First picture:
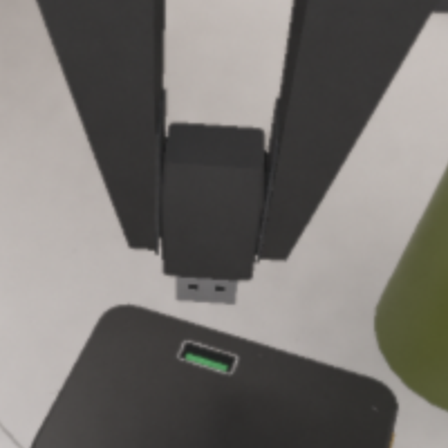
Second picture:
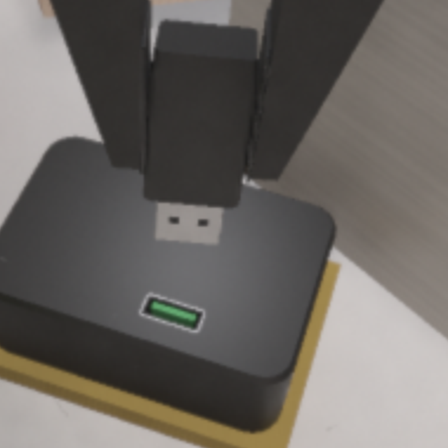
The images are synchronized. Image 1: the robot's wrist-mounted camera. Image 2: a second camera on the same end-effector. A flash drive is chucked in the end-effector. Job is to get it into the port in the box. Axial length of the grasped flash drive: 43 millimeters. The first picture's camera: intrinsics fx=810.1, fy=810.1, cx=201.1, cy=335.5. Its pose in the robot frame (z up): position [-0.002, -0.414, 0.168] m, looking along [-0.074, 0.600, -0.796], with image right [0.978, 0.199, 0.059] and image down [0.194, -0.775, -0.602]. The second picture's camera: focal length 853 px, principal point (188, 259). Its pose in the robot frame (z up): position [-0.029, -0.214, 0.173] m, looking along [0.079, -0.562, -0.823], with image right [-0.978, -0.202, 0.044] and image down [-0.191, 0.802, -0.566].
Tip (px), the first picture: (206, 293)
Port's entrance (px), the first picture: (207, 357)
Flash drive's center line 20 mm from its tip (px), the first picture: (210, 233)
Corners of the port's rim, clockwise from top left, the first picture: (185, 341), (237, 357), (230, 373), (178, 357)
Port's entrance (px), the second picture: (172, 312)
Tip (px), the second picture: (187, 234)
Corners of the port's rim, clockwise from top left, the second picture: (149, 294), (204, 312), (196, 331), (140, 313)
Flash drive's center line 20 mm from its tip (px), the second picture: (195, 153)
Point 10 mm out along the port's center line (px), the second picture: (174, 287)
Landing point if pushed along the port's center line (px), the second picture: (182, 303)
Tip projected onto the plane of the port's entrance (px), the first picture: (199, 365)
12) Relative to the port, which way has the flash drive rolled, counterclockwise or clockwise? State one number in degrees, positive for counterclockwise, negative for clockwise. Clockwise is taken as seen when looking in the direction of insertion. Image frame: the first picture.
+15
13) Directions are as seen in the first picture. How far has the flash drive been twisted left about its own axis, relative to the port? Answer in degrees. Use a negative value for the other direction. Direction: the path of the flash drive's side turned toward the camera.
-15
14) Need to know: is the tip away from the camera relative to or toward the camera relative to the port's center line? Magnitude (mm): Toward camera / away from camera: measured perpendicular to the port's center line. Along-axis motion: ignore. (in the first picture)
2 mm toward
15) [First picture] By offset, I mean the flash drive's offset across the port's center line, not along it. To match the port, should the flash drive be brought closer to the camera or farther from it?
Farther
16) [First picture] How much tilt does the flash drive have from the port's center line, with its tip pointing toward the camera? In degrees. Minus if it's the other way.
-7
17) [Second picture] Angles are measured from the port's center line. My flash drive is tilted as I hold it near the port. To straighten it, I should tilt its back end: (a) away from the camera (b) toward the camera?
b
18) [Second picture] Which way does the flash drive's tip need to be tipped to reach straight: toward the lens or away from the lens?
Away from the lens, by 7°.
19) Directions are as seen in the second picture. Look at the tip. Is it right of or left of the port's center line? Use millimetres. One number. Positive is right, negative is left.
+2
